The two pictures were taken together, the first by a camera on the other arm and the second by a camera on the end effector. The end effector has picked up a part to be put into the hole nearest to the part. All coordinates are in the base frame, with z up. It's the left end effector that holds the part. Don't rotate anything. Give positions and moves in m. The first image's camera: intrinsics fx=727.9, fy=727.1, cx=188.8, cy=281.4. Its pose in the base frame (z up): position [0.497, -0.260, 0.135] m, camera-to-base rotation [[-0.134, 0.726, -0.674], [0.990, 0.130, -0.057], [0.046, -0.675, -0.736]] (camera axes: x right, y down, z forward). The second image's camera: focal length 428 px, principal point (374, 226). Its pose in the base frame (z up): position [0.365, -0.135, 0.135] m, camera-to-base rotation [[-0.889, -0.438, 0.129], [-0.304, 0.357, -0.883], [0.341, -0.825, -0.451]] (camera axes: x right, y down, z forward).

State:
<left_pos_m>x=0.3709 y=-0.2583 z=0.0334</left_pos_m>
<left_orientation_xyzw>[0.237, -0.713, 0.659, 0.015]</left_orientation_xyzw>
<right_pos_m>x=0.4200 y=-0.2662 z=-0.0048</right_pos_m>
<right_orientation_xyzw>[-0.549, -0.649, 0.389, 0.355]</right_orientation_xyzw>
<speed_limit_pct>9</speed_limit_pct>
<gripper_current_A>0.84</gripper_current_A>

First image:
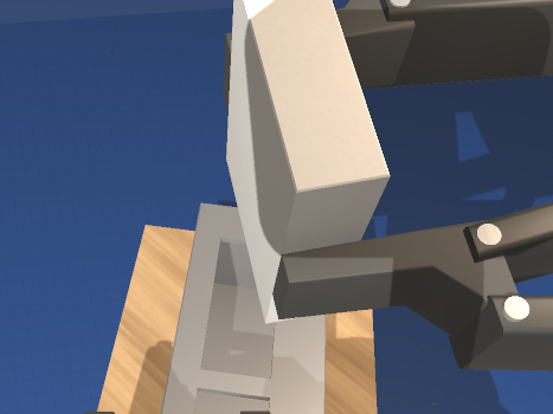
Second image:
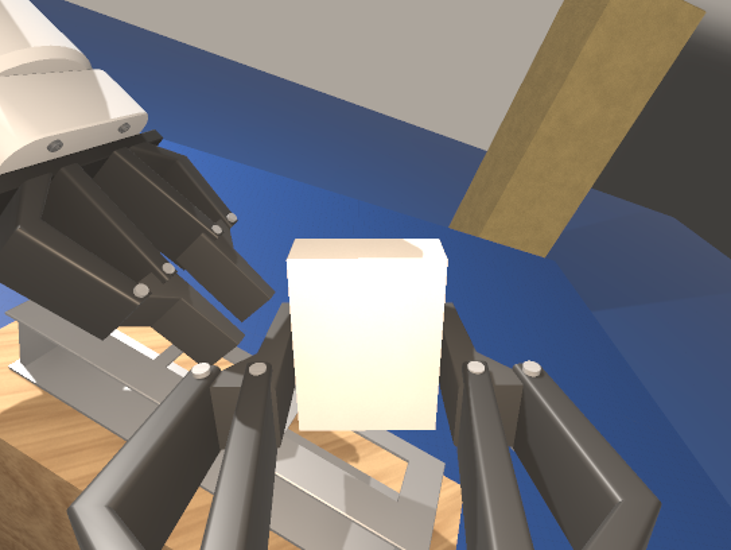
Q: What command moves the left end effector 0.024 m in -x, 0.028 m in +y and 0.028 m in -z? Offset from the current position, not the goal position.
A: x=-0.0240 y=0.0280 z=-0.0280
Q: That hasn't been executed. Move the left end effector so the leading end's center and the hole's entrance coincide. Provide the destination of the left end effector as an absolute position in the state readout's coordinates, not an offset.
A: x=0.3709 y=-0.2634 z=0.0046
